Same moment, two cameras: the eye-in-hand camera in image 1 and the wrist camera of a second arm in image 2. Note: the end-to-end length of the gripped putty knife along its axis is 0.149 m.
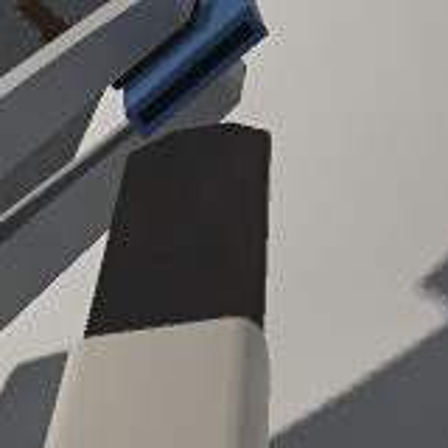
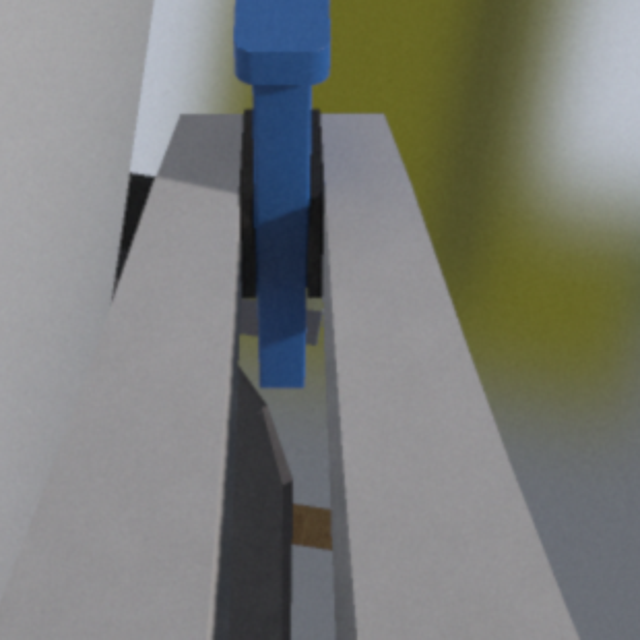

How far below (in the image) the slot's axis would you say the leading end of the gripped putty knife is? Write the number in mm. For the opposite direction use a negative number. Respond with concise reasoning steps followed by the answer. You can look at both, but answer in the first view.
Tip at [201, 128], slot at [195, 74]
Gap along the axis ≈ 12.0 mm
Pushed straight in, it lands at [198, 108]
Its miss has a component of 34.4 px toward the bottom of the picture
Scale that way ≈ 6.93 px/mm
Offset = 34.4 / 6.93 = 5.0 mm
Answer: 5.0
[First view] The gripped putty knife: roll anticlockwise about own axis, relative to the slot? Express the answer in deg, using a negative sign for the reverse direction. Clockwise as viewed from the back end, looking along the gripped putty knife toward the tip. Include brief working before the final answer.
Across its tip, its midline runs from [173, 133] to [231, 124]
Matched to the slot, that would run from [179, 147] to [225, 110]
So it's rolled about 29° clockwise
Answer: -29
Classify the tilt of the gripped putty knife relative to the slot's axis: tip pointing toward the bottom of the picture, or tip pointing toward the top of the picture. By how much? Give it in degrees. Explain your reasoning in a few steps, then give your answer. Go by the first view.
Tip at [201, 128]
50 mm back along its center line: [182, 269]
If it were straight, that would be at [221, 236]
The difference has a component of 33.5 px toward the bottom of the picture
At about 8.27 px/mm, that's 33.5 / 8.27 = 4.1 mm
Its back end leans asin(4.1 / 50) = 5° that way, so its tip points toward the top of the picture
Answer: up, 5°
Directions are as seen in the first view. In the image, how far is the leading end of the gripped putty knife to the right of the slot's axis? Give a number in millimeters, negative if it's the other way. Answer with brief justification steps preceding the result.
Tip at [201, 128], slot at [195, 74]
Gap along the axis ≈ 12.0 mm
Pushed straight in, it lands at [198, 108]
Its miss has a component of 3.8 px to the right
Scale that way ≈ 6.61 px/mm
Offset = 3.8 / 6.61 = 0.6 mm
Answer: 0.6
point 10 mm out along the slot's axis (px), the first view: [198, 89]
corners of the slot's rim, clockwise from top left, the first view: [135, 115], [246, 19], [256, 32], [145, 127]
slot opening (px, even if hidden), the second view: [281, 305]
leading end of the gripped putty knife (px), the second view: [248, 383]
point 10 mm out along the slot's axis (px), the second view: [281, 356]
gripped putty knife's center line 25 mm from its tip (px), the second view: [251, 508]
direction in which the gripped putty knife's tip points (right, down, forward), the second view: [0.00, -0.81, -0.59]
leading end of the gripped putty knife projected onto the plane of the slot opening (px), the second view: [246, 323]
